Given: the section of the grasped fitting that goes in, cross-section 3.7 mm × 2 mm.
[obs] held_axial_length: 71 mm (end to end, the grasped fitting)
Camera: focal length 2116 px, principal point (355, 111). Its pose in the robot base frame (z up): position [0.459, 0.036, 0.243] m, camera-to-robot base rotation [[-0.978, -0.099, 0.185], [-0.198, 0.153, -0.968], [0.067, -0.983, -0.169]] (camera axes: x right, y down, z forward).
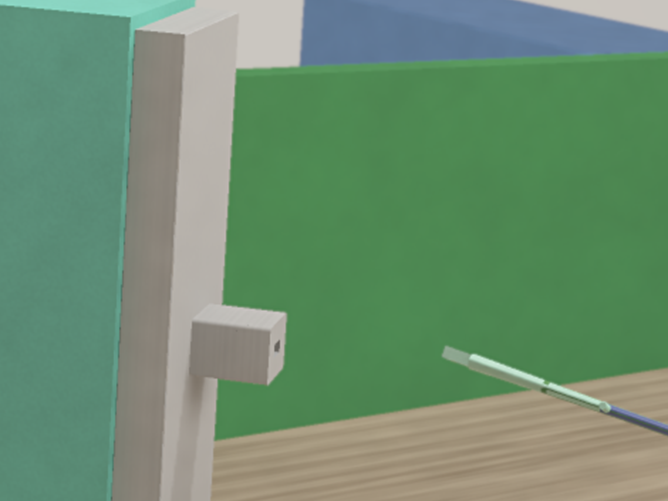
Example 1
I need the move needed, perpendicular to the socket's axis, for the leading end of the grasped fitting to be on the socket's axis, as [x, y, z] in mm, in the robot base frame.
[0.0, -0.9, -3.3]
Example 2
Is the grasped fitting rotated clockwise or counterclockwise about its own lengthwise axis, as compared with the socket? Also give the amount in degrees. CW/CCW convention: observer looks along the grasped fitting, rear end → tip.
Unclear from this view: somewhere between 37 deg clockwise and 6 deg clockwise. I'd look again from closer, or from another side.
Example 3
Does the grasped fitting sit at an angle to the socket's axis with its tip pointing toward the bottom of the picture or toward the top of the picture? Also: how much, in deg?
12 deg up
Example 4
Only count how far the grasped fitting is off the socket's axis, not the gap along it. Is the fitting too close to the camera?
Yes.
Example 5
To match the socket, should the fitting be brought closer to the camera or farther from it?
Farther
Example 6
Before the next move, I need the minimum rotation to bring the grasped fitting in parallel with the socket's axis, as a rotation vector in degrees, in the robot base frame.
[0, 11, 7]
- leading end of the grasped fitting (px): (445, 352)
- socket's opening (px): (277, 348)
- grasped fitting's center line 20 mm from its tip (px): (554, 390)
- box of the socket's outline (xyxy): [273, 338, 280, 358]
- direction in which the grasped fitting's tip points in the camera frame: [-0.92, -0.30, 0.26]
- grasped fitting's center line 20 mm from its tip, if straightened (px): (560, 366)
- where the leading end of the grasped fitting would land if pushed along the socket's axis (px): (276, 331)
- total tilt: 13 deg
